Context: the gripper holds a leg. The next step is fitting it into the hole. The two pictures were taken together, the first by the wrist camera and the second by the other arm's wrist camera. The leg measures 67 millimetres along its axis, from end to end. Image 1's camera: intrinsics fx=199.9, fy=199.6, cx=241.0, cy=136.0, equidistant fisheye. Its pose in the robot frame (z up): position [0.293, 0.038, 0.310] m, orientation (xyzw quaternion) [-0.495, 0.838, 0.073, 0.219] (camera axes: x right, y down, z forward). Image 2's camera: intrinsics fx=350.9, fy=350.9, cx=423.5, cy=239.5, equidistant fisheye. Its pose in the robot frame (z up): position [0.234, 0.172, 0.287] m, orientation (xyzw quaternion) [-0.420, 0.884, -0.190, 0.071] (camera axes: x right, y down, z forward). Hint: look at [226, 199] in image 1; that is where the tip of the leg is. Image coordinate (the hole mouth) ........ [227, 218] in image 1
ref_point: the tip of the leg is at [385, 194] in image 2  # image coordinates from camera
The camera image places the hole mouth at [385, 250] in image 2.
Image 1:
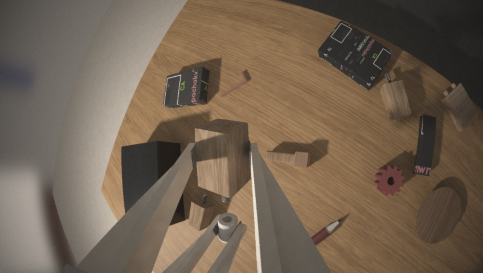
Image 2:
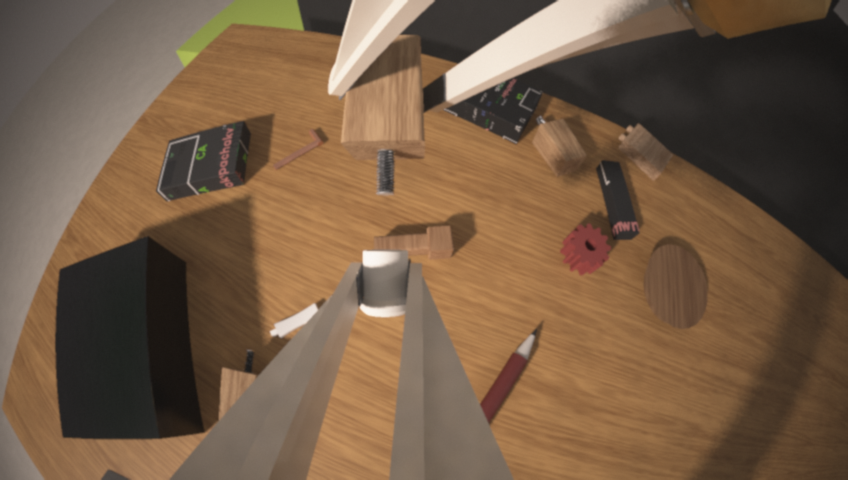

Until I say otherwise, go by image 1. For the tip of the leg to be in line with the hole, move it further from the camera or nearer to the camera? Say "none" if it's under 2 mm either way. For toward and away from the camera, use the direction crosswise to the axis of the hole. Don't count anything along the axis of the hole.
none
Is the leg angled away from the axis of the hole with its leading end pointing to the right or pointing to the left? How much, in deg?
0 degrees
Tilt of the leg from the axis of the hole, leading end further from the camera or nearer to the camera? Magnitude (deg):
0 degrees
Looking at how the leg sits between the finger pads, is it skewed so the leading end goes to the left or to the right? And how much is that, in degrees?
0 degrees
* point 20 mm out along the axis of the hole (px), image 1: [226, 202]
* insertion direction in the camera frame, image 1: [0.01, 0.94, 0.34]
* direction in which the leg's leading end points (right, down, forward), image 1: [0.01, 0.94, 0.34]
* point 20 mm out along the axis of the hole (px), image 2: [385, 202]
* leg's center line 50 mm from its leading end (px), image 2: [387, 84]
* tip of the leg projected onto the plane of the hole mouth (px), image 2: [385, 250]
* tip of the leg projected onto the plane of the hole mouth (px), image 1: [227, 218]
